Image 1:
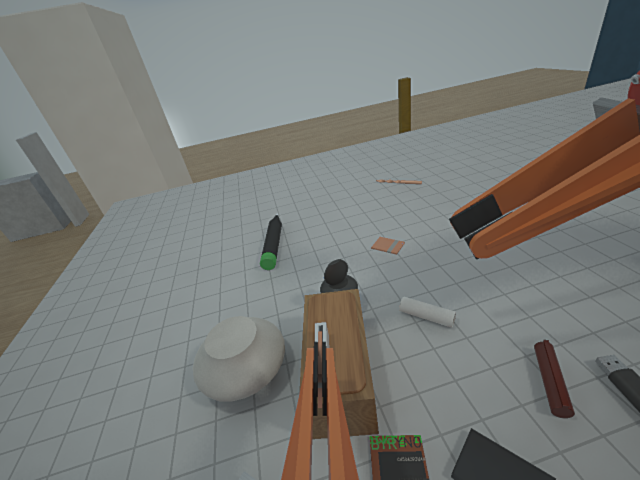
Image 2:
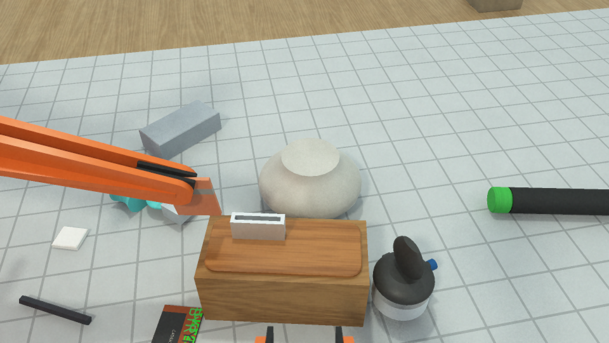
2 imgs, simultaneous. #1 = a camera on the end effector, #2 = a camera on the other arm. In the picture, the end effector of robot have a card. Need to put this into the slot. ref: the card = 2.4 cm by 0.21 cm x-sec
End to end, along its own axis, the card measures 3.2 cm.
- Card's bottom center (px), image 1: [320, 385]
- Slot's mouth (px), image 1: [320, 340]
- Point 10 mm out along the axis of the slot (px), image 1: [318, 330]
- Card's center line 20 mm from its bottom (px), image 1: [320, 365]
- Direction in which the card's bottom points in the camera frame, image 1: [0.00, 0.80, 0.59]
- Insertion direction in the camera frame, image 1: [0.16, 0.82, 0.55]
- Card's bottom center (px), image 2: [200, 213]
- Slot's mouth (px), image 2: [257, 218]
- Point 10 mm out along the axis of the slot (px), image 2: [256, 205]
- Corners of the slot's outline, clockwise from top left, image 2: [235, 215], [280, 216], [280, 221], [234, 219]
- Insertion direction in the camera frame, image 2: [0.00, 0.73, 0.68]
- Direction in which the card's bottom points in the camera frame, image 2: [0.06, 0.62, 0.79]
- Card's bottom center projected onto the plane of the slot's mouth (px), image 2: [200, 215]
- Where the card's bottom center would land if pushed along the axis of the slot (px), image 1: [320, 387]

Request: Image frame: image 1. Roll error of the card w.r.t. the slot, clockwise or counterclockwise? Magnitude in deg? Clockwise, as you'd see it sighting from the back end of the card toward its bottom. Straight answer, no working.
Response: 0°

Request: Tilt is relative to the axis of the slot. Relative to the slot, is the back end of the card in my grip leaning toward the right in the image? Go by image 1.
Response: Yes

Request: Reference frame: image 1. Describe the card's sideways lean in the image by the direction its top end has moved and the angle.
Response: Right, 8°

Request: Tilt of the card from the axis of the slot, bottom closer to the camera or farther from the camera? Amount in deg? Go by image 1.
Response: 5° farther

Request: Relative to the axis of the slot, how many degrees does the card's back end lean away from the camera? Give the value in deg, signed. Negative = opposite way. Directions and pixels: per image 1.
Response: -5

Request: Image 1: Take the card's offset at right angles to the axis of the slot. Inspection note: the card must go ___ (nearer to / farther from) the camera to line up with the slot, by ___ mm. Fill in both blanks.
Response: Farther from, 30.7 mm

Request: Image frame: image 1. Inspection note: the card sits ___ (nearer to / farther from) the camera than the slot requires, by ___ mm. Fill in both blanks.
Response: Nearer to, 30.7 mm

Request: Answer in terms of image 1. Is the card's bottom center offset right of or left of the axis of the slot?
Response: Left

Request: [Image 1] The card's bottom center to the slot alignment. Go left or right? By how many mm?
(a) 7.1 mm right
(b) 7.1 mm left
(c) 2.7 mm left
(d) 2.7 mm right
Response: a

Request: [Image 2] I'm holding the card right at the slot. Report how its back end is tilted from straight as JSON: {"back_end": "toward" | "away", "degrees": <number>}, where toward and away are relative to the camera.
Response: {"back_end": "toward", "degrees": 8}
